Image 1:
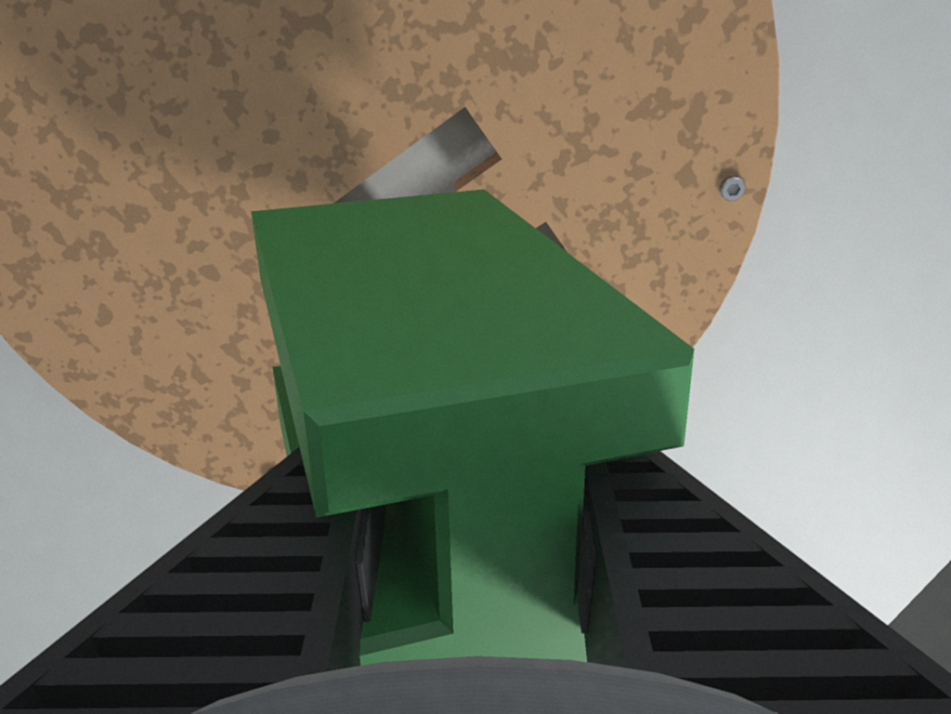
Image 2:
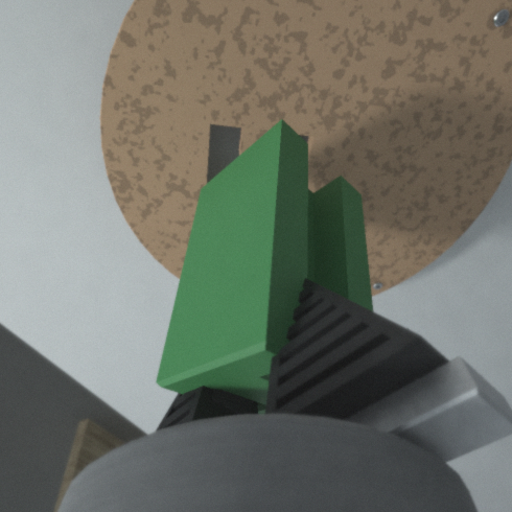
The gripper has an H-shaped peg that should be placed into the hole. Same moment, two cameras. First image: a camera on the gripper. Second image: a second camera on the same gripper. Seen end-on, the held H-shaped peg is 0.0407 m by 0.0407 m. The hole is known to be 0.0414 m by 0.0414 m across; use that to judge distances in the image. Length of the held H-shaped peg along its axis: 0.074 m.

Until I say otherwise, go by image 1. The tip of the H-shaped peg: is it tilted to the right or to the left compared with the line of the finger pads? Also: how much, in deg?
left, 17 deg
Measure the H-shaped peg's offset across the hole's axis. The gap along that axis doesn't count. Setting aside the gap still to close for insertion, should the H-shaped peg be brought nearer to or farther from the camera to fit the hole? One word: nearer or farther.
nearer
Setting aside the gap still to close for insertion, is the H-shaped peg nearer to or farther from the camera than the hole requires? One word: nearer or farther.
farther
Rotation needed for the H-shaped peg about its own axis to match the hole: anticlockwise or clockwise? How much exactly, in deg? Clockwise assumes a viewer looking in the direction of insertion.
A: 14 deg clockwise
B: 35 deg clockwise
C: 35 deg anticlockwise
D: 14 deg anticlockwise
C
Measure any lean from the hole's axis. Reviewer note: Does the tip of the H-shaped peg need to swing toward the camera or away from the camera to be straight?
The tip needs to swing 7° toward the camera.
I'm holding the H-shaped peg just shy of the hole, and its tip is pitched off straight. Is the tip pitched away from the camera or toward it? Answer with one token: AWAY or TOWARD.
AWAY
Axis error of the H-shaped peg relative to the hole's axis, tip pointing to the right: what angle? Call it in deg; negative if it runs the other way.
-16
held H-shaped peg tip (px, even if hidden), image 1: (378, 307)
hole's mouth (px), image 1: (443, 246)
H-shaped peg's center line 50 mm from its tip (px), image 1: (453, 440)
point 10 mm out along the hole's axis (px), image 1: (441, 264)
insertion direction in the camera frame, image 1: [-0.01, -0.49, 0.87]
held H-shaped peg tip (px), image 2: (280, 189)
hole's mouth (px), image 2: (256, 179)
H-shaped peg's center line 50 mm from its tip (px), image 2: (272, 310)
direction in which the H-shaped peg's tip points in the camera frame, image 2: [0.07, -0.83, 0.56]
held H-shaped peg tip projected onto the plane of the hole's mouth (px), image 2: (272, 158)
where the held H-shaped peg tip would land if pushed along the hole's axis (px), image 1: (390, 252)
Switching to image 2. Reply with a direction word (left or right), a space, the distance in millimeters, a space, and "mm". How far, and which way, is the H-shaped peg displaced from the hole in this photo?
right 8 mm
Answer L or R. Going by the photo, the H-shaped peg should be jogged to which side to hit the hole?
L
